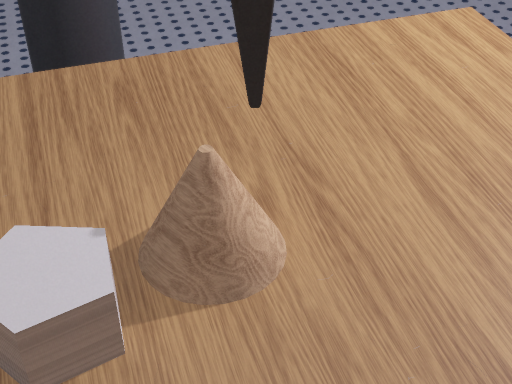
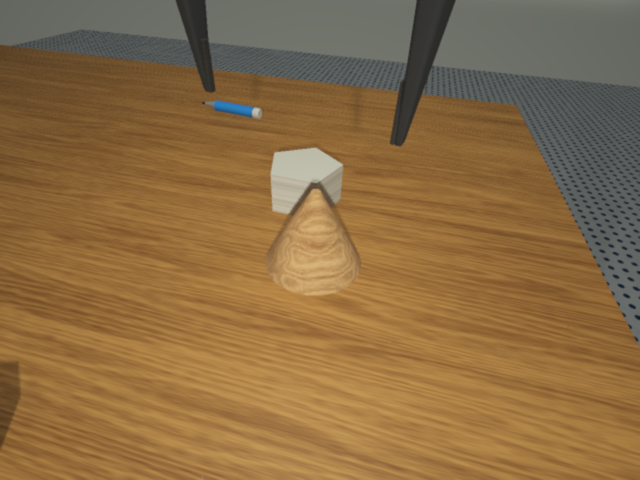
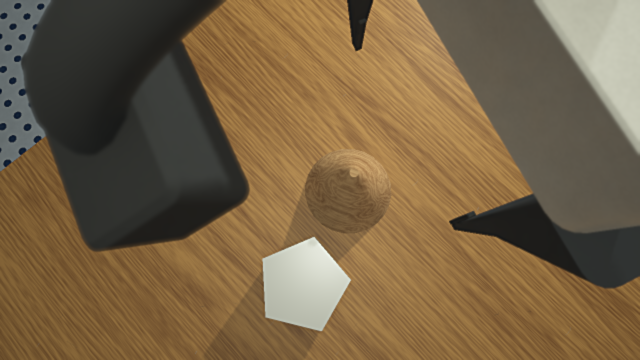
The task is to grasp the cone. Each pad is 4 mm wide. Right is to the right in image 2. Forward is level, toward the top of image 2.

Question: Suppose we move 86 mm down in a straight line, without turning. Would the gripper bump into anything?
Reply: No
